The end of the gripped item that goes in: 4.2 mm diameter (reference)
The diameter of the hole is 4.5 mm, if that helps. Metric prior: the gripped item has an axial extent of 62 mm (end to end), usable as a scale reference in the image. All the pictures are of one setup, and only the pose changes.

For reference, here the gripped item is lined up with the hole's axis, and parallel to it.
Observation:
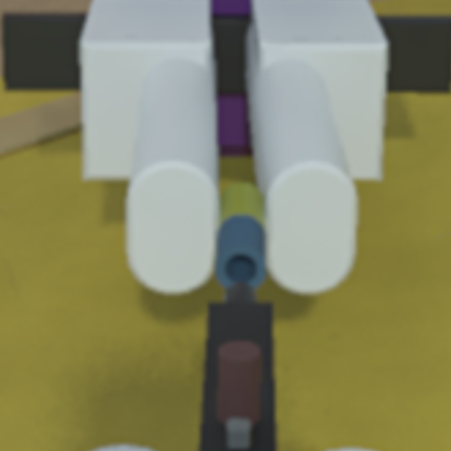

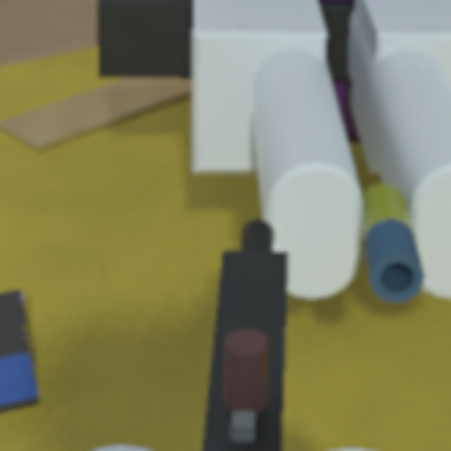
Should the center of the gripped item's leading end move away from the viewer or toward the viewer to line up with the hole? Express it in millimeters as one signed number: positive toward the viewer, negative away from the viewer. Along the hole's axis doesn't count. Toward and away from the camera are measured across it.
-10
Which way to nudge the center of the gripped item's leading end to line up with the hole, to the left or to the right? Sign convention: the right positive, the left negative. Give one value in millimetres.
17
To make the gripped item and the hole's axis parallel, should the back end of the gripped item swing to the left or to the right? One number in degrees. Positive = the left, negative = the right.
-3
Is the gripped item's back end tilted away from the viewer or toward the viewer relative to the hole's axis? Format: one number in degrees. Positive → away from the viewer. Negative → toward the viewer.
9
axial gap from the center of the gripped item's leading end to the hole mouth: 2 mm
